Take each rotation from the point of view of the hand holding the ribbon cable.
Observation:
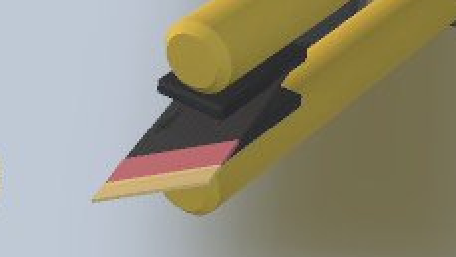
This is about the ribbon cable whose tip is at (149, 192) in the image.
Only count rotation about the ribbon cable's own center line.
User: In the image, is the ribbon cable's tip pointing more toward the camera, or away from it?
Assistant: toward
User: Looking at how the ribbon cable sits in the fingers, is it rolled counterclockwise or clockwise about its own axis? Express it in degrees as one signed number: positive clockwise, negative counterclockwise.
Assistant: 27
